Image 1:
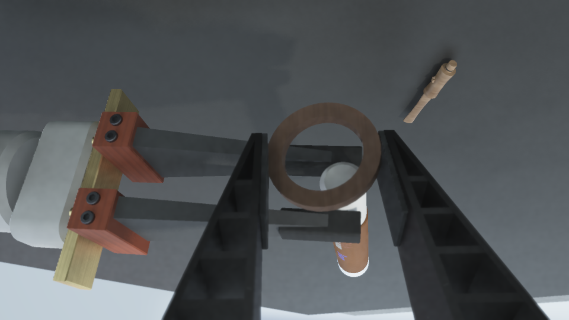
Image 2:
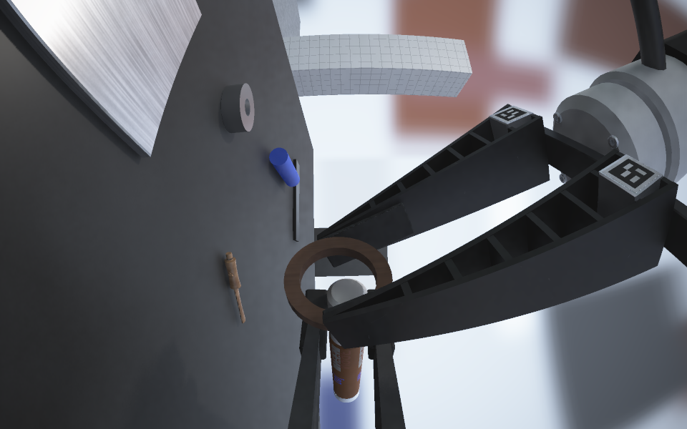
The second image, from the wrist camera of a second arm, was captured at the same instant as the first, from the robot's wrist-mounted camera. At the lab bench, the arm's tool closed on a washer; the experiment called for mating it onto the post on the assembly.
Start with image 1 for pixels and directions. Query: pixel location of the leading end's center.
x=324, y=158

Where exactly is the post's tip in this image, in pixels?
x=342, y=180

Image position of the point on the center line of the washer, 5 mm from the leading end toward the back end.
x=321, y=152

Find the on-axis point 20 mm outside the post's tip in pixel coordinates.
x=339, y=158

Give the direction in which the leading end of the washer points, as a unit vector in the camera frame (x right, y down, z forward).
[0.26, 0.42, 0.87]

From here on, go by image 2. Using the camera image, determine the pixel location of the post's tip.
x=347, y=291

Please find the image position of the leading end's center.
x=338, y=284

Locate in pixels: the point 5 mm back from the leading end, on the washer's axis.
x=338, y=277

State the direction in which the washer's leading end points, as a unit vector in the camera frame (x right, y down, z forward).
[0.01, 0.73, 0.68]

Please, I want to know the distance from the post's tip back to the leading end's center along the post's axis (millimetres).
12.8

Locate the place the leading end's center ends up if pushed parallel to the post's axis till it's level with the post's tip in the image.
x=338, y=302

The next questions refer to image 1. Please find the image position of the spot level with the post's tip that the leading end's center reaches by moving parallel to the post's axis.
x=326, y=172

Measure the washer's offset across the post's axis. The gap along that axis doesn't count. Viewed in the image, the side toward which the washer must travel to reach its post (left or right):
Right

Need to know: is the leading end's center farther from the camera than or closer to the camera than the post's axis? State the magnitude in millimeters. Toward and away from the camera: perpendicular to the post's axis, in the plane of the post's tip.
4.7 mm farther

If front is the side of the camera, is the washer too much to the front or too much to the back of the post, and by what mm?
Too much to the back, 4.7 mm.

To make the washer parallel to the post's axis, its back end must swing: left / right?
Right

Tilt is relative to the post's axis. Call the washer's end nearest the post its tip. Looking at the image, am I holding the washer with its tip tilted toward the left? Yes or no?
No
